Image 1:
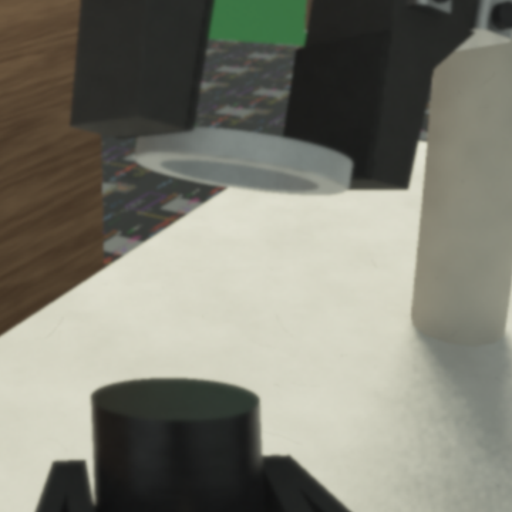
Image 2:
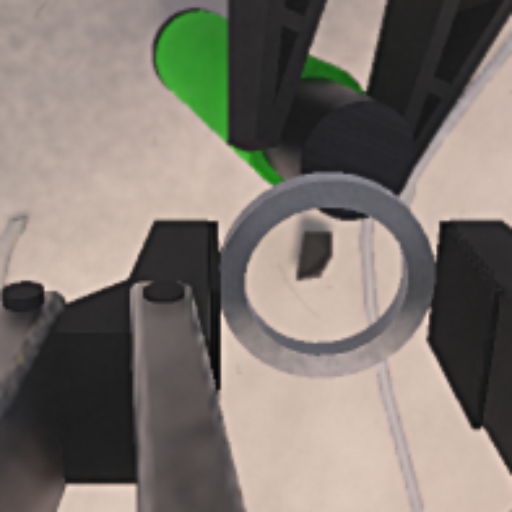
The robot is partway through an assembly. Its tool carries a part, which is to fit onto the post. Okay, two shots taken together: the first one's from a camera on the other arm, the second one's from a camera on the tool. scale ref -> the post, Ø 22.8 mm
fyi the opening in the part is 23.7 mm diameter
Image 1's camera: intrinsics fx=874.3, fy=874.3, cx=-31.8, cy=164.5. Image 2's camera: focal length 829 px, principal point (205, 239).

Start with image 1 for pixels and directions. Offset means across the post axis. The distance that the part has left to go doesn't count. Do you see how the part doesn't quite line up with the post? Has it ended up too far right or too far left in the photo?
It's ended up too far right.

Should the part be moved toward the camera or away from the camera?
toward the camera

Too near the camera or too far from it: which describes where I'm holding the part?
Too far from it.

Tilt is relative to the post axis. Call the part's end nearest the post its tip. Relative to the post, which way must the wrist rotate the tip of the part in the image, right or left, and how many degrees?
Right, 11 degrees

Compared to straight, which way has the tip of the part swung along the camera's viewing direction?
Toward the camera

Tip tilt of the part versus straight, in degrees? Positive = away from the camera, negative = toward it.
-9°
